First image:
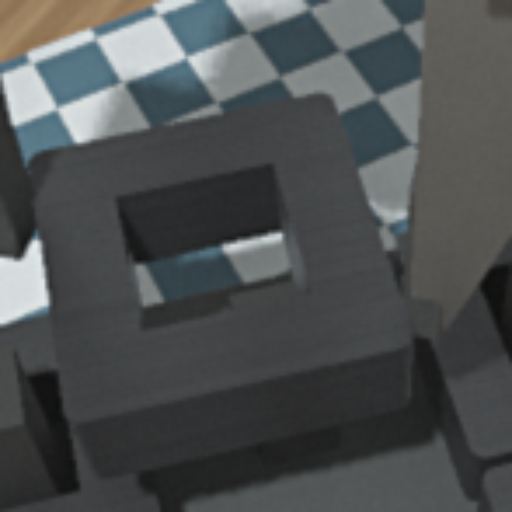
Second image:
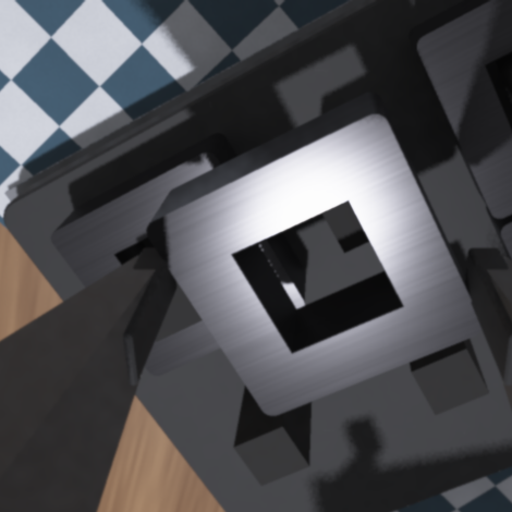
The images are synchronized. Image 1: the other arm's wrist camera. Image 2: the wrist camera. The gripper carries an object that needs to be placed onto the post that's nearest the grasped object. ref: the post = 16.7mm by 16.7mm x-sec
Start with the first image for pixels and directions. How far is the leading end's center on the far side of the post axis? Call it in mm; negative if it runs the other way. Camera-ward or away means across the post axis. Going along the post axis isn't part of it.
-1

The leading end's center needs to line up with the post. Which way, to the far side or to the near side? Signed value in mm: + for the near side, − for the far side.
-1

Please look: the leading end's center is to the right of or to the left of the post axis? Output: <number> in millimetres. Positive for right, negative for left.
-11

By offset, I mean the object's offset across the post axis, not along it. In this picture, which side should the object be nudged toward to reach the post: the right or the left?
It should be nudged toward the right.

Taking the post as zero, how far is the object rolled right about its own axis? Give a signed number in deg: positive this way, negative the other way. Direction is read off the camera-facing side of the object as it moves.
-1

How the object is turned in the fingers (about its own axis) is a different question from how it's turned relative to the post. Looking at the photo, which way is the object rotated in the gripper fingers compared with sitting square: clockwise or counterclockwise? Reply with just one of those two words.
counterclockwise

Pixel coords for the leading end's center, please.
[223, 310]

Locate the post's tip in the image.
[282, 321]

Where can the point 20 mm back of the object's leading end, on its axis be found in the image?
[210, 246]

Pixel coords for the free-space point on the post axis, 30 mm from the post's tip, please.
[273, 226]

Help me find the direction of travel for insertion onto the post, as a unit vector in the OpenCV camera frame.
[0.02, 0.56, 0.83]

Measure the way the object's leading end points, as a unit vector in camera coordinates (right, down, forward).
[0.04, 0.56, 0.83]

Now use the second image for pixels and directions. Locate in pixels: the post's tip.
[359, 212]

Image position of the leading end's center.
[320, 241]

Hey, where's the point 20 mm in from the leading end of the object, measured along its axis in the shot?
[318, 278]

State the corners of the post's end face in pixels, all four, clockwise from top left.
[314, 199], [374, 169], [403, 225], [344, 253]

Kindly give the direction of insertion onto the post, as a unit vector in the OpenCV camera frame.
[0.01, -0.42, 0.91]

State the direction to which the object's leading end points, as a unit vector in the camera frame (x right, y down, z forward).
[0.02, -0.43, 0.90]

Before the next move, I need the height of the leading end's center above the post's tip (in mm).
8 mm

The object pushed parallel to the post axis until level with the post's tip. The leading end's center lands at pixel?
[321, 229]

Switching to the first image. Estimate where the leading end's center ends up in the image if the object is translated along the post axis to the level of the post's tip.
[226, 333]
